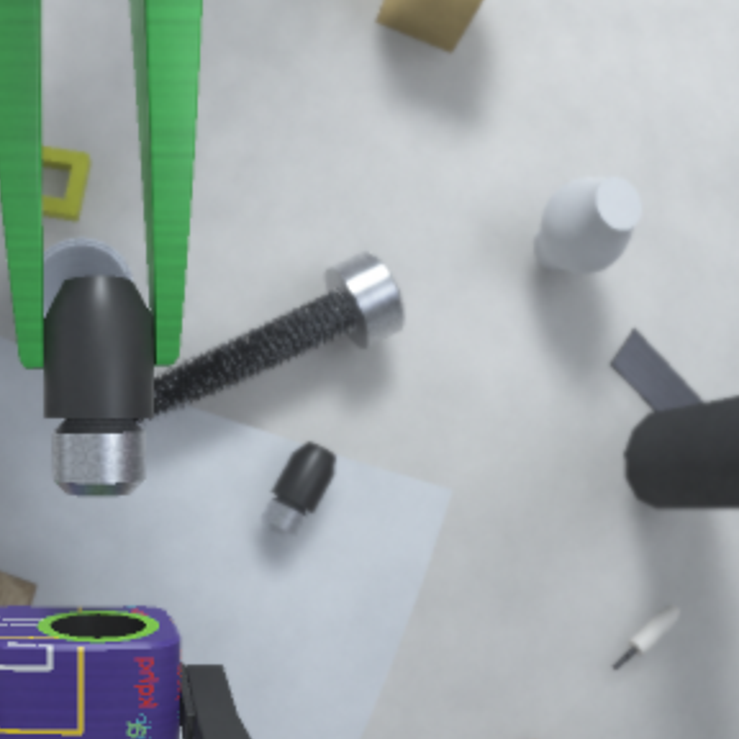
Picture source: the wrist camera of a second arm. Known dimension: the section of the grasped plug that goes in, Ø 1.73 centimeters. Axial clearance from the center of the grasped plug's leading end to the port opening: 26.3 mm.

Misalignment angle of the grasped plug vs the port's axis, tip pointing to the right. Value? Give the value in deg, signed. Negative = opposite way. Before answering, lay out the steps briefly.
Tip at x=99, y=493
30 mm back along its center line: x=98, y=333
If it were straight, that would be at x=98, y=332
The difference has a component of 0.5 px to the left
At about 5.38 px/mm, that's 0.5 / 5.38 = 0.1 mm
Its back end leans asin(0.1 / 30) = 0° that way
Answer: 0

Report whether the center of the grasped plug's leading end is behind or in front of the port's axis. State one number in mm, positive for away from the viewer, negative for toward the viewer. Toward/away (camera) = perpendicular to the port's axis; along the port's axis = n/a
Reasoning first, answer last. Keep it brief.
Tip at x=99, y=493, port at x=98, y=625
Gap along the axis ≈ 26.3 mm
Pushed straight in, it lands at x=99, y=629
Its miss has a component of 3.8 px toward the viewer
Scale that way ≈ 1.39 px/mm
Offset = 3.8 / 1.39 = 2.7 mm
Answer: -2.7

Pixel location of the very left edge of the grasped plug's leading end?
x=66, y=493

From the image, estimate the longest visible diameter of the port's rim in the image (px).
96 px

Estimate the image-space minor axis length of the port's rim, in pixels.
25 px

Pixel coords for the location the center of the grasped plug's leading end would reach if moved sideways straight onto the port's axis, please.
x=98, y=492
